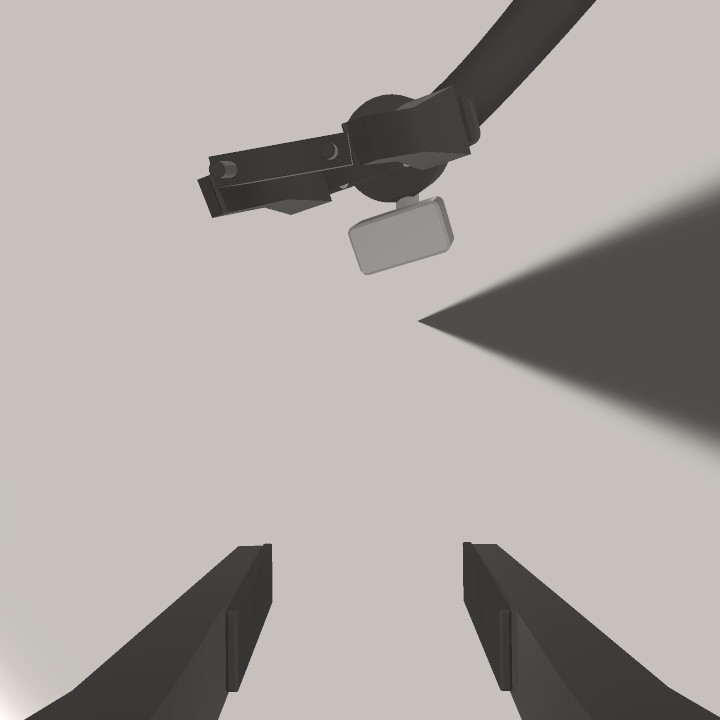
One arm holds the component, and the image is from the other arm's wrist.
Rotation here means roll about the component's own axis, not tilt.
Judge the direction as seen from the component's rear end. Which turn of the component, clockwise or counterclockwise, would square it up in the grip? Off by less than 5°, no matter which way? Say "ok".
clockwise

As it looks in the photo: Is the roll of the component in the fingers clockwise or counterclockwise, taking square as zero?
clockwise

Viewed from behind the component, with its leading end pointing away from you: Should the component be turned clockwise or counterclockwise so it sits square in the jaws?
clockwise

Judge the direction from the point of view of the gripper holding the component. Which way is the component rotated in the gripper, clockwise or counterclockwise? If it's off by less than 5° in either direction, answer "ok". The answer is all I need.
counterclockwise
